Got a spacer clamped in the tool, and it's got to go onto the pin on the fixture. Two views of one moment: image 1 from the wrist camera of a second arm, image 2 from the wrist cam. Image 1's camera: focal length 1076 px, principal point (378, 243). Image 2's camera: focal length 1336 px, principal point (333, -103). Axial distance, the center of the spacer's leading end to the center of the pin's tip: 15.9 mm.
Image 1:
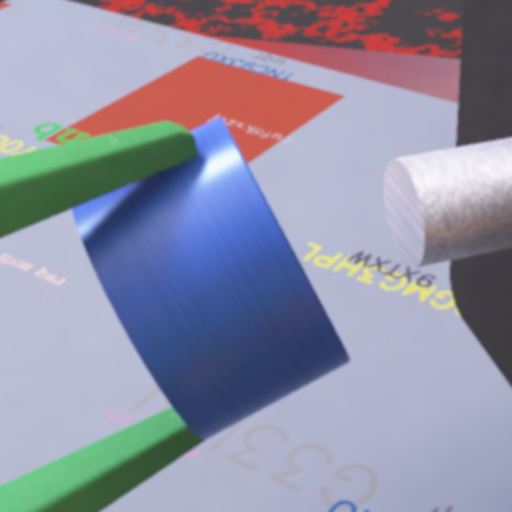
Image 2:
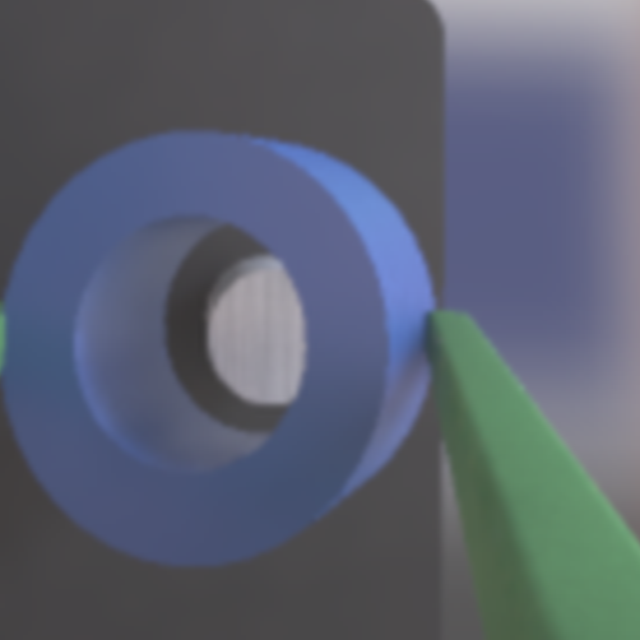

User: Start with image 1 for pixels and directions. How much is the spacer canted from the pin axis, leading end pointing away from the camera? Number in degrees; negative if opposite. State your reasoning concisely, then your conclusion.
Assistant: If it were straight, the spacer would be seen about 77° from end-on
It's seen about 90° from end-on
Its tail end leans 90 - 77 = 13° further from the camera, so its leading end points nearer to the camera
Answer: -13
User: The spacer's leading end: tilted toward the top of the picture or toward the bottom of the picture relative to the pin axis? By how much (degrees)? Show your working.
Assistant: Leading end at (286, 239)
20 mm back along its center line: (154, 309)
If it were straight, that would be at (138, 268)
The difference has a component of 43.3 px toward the bottom of the picture
At about 7.54 px/mm, that's 43.3 / 7.54 = 5.7 mm
Its tail end leans asin(5.7 / 20) = 17° that way, so its leading end points toward the top of the picture
Answer: Up, 17°
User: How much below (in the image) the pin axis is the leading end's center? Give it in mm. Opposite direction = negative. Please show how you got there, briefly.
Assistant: Leading end at (286, 239), pin at (403, 213)
Gap along the axis ≈ 15.9 mm
Pushed straight on, it lands at (395, 217)
Its miss has a component of 2.4 px toward the bottom of the picture
Scale that way ≈ 7.2 px/mm
Offset = 2.4 / 7.2 = 0.3 mm
Answer: 0.3
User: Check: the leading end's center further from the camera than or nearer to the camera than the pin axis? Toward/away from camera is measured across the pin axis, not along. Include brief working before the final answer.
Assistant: Leading end at (286, 239), pin at (403, 213)
Gap along the axis ≈ 15.9 mm
Pushed straight on, it lands at (395, 217)
Its miss has a component of 8.4 px further from the camera
Scale that way ≈ 2.31 px/mm
Offset = 8.4 / 2.31 = 3.6 mm
Answer: Further
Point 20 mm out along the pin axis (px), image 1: (261, 241)
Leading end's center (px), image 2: (261, 322)
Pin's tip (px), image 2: (274, 335)
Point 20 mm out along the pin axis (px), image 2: (284, 355)
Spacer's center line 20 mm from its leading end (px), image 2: (194, 339)
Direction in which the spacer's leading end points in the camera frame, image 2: [0.26, 0.22, 0.94]
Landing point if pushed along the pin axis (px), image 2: (255, 310)
